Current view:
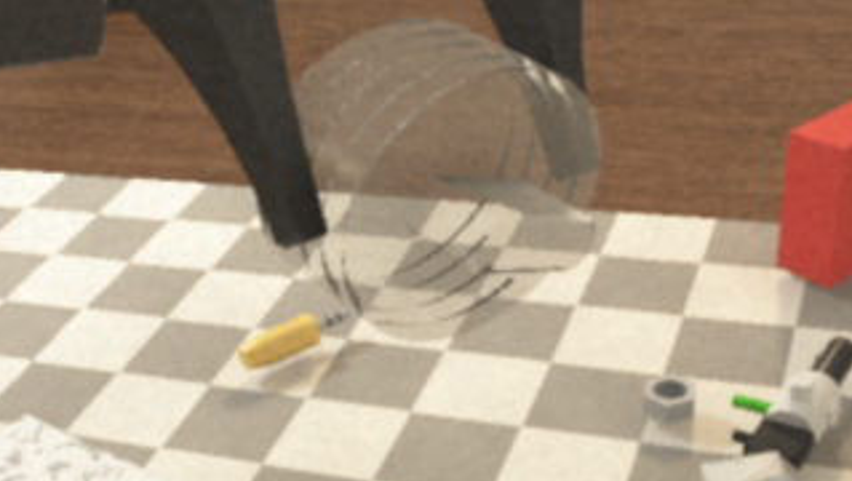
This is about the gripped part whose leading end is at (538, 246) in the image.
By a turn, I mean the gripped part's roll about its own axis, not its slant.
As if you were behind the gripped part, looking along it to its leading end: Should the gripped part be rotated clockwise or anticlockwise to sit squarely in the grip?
clockwise
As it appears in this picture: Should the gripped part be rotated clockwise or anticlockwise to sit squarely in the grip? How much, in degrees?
11.5 degrees anticlockwise
